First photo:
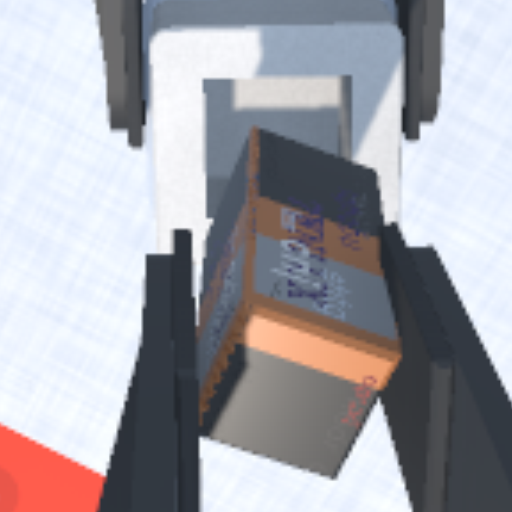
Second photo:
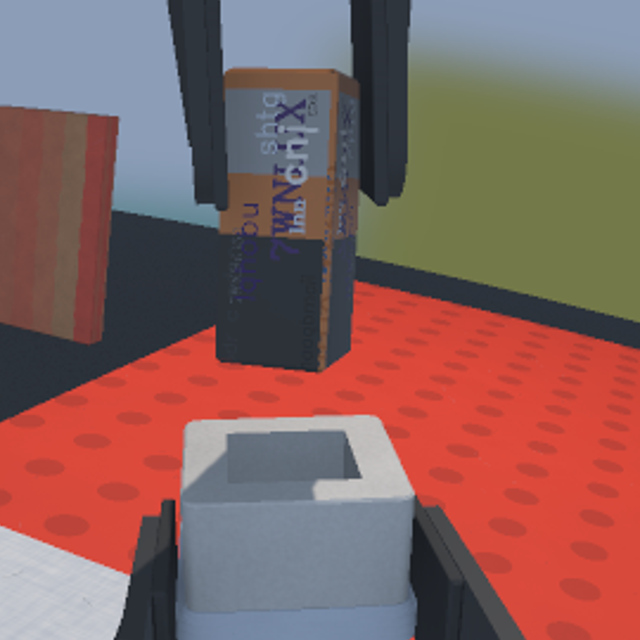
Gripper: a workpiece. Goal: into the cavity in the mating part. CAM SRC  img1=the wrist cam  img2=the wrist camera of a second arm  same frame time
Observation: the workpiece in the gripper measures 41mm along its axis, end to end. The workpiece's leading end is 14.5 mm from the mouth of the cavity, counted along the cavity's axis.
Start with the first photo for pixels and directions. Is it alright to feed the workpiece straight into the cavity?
No. Swing the workpiece's back end 5° right and 5° towards the camera, pivoting on its leading end. Roll it 21° counterclockwise, as seen from its back end. Move the workpiece 2 mm towards the camera. Then guide it straight in.
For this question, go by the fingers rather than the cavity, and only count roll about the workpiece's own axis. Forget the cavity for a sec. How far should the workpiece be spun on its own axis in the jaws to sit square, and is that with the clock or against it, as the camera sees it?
21 degrees against the clock
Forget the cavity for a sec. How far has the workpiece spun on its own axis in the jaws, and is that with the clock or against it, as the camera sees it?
21 degrees with the clock
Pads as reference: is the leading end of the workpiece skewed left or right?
right
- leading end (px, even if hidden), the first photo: (290, 201)
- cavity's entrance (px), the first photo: (278, 148)
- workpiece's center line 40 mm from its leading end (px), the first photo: (291, 392)
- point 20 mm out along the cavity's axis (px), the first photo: (288, 204)
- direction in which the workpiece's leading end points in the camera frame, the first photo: [0.08, -0.44, 0.89]
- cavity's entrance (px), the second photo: (290, 454)
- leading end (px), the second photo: (285, 358)
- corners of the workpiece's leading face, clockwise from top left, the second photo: (221, 362), (254, 345), (344, 355), (320, 373)
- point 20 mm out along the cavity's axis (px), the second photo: (289, 324)
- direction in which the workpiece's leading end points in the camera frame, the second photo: [-0.03, 0.96, 0.29]
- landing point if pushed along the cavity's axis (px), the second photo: (285, 450)
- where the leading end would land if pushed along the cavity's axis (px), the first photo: (282, 161)
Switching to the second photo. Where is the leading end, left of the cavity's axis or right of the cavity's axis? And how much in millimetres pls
left, 1 mm
